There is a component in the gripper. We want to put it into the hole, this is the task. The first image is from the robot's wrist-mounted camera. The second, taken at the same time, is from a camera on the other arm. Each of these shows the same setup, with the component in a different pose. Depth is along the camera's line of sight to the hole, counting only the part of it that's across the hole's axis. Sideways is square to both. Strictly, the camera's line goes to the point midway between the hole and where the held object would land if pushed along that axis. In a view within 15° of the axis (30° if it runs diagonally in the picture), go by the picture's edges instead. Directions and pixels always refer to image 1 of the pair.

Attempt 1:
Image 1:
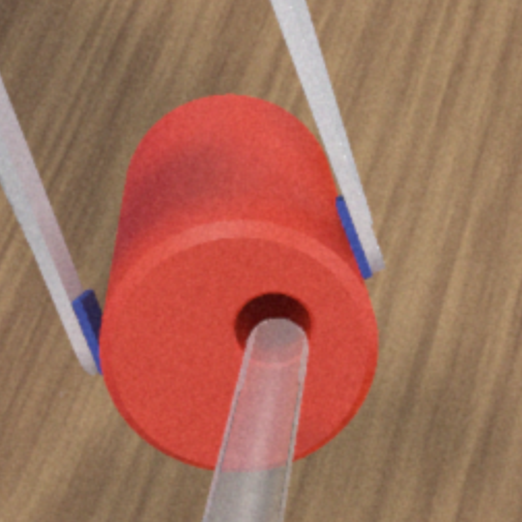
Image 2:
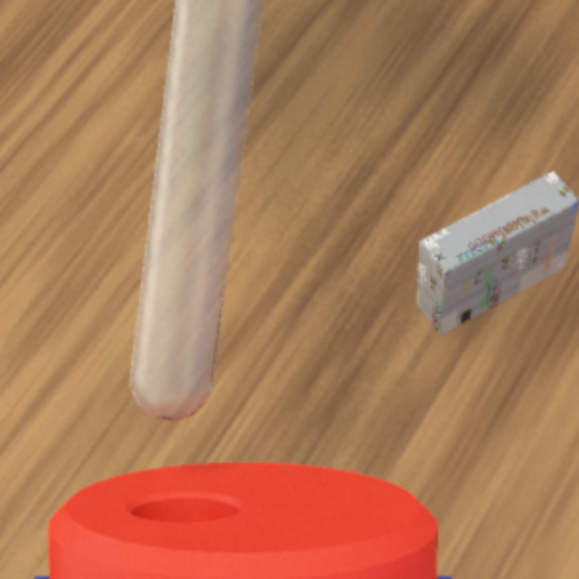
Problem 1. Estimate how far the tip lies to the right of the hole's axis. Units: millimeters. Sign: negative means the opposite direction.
1.0

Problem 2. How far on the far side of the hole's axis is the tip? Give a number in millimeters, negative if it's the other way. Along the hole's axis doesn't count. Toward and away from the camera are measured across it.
-4.1

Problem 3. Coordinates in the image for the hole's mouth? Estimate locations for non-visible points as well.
[273, 330]

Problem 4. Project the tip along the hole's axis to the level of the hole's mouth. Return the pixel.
[276, 307]

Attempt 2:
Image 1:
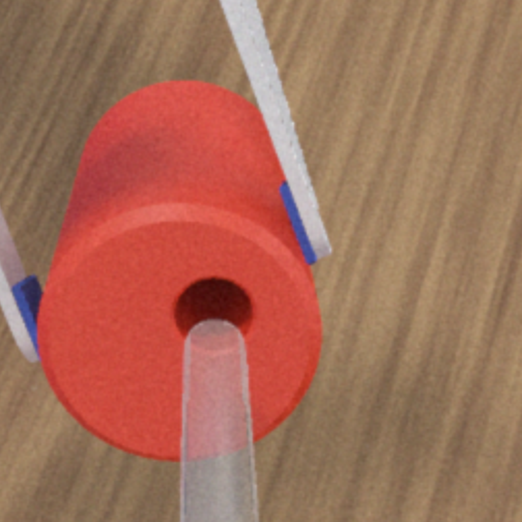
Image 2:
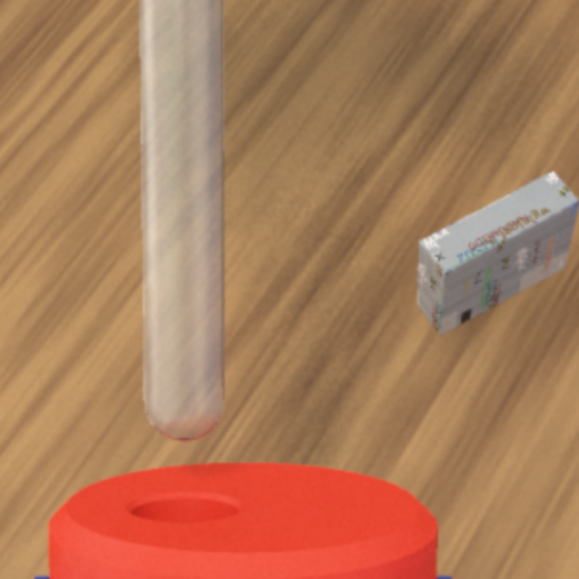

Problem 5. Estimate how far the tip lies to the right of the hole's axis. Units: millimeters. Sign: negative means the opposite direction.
0.0

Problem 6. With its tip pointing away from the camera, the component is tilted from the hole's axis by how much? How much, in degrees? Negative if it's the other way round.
0.0

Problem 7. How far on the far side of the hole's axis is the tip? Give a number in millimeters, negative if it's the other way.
0.0

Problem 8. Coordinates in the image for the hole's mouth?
[213, 316]

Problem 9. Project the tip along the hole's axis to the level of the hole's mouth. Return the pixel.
[213, 316]

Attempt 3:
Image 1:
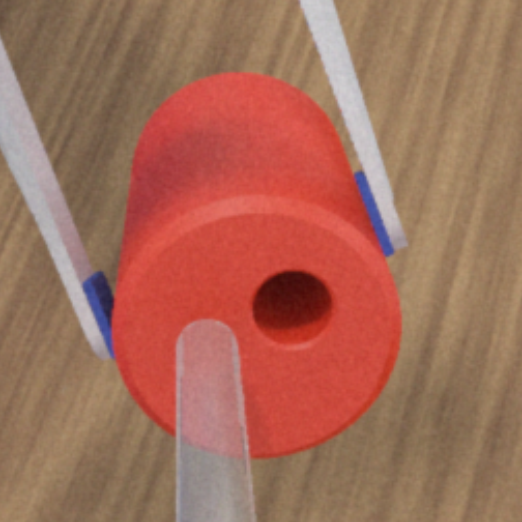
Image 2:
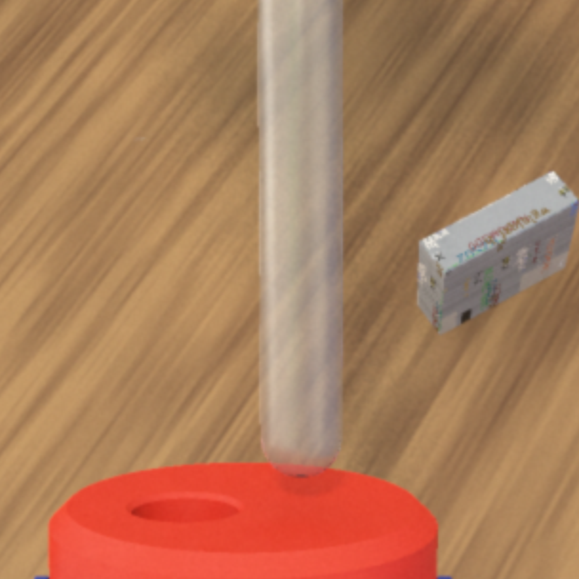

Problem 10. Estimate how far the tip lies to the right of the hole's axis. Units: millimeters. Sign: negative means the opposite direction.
-14.0

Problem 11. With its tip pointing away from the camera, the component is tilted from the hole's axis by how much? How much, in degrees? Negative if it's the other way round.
-0.1

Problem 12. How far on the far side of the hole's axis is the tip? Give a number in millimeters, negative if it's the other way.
1.0

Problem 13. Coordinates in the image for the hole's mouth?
[292, 310]

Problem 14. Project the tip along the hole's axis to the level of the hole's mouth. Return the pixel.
[206, 325]

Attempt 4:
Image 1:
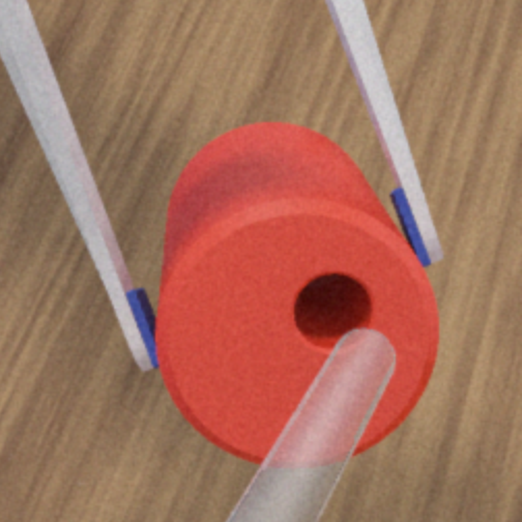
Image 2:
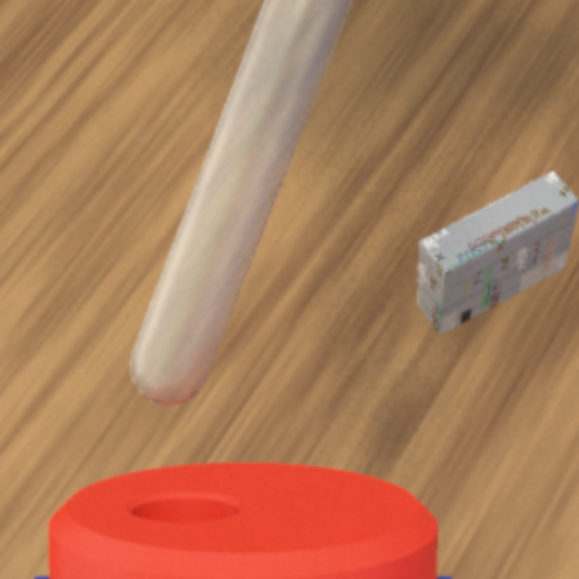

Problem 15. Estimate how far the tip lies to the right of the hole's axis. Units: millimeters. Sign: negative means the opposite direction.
3.7

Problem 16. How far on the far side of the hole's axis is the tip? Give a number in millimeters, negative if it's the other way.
3.4

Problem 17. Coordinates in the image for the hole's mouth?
[333, 312]

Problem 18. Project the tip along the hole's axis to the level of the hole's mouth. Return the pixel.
[361, 323]
